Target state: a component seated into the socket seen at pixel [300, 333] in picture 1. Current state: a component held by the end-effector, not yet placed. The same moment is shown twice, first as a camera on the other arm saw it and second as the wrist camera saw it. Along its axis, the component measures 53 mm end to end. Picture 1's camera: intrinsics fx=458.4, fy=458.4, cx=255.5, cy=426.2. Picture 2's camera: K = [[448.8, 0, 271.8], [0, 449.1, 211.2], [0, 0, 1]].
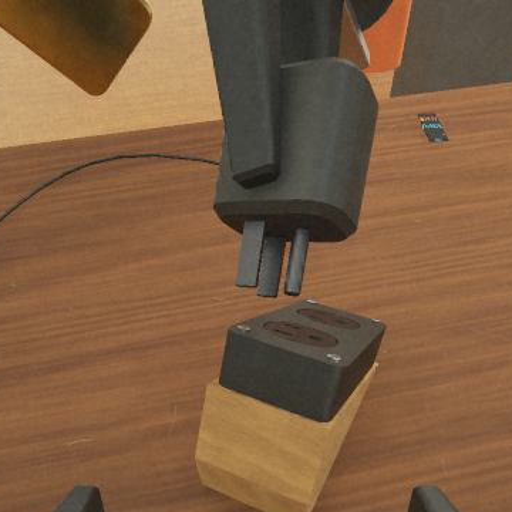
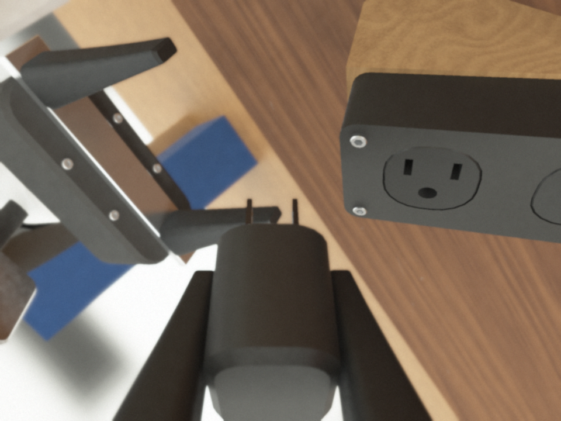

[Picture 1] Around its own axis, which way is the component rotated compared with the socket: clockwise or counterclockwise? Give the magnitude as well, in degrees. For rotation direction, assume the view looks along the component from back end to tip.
8° clockwise
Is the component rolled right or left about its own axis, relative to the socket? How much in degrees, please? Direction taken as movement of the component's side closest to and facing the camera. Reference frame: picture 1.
8° left
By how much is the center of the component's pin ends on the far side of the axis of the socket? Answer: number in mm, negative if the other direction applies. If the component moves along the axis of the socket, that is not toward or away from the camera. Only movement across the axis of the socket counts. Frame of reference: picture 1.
-41
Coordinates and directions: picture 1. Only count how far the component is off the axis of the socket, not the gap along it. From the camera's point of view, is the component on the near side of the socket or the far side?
The near side.
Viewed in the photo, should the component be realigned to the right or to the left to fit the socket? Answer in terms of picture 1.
Right
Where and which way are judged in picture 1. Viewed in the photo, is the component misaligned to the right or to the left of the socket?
Left
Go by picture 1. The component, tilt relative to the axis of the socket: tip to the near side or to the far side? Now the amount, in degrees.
19° to the near side
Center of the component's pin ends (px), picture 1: [272, 293]
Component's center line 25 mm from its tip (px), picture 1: [287, 201]
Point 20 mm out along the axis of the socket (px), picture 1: [314, 280]
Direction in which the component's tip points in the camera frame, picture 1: [-0.16, 0.98, 0.13]
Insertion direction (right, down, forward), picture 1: [-0.20, 0.87, 0.45]
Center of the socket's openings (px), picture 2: [429, 180]
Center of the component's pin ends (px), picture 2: [272, 217]
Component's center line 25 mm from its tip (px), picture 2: [272, 289]
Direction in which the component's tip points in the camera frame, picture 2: [0.00, -0.72, 0.70]
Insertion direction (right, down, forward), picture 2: [0.26, -0.82, 0.51]
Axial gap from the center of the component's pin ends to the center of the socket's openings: 19 mm
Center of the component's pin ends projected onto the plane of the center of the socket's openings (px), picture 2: [288, 167]
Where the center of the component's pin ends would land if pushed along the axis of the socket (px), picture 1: [258, 357]
